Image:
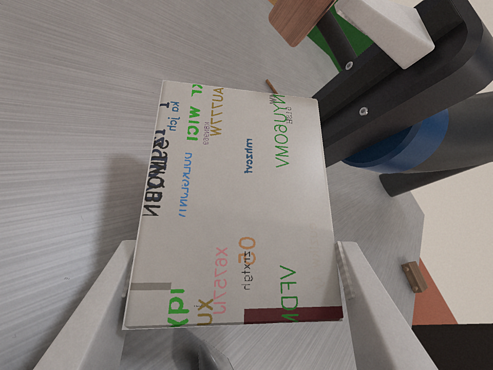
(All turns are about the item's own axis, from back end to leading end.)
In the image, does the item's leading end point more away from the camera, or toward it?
Away
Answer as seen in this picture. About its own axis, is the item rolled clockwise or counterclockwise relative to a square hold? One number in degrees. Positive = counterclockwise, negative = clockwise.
-7.8
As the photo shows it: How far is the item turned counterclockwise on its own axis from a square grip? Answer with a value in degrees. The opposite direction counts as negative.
-7.8
